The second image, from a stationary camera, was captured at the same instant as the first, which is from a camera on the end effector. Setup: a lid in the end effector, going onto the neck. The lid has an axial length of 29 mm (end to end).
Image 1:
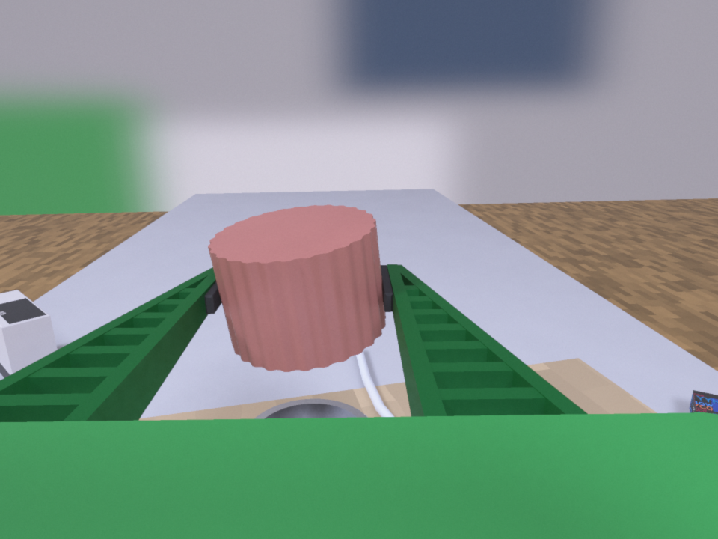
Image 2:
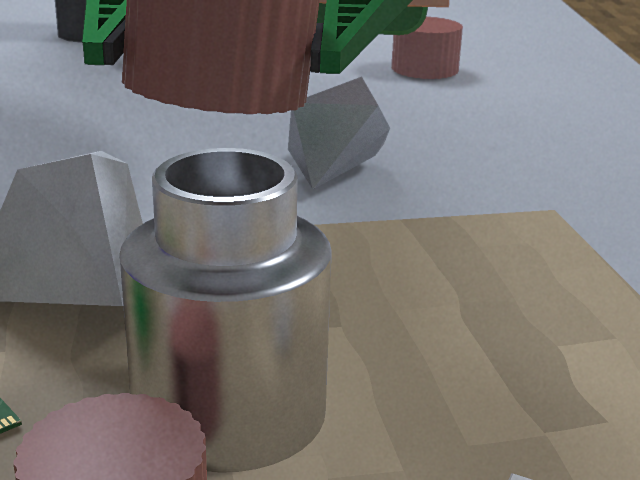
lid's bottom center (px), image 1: [309, 326]
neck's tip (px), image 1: [308, 434]
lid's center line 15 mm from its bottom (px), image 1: [301, 278]
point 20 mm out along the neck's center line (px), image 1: [305, 369]
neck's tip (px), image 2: [225, 173]
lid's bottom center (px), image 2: [215, 90]
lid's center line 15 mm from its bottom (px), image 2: [221, 26]
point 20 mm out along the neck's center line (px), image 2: [223, 99]
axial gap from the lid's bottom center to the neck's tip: 26.4 mm
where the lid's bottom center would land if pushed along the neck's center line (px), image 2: [217, 192]
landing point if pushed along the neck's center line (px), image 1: [313, 408]

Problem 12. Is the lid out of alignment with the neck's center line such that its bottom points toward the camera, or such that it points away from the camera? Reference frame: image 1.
away

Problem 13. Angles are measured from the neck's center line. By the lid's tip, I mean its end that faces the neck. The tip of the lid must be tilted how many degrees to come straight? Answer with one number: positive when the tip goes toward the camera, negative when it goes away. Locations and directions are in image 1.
+5°

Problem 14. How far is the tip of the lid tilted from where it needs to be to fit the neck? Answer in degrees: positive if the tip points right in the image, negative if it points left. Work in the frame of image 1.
+7°

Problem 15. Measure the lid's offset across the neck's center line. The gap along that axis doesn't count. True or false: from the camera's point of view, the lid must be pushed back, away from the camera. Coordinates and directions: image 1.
False
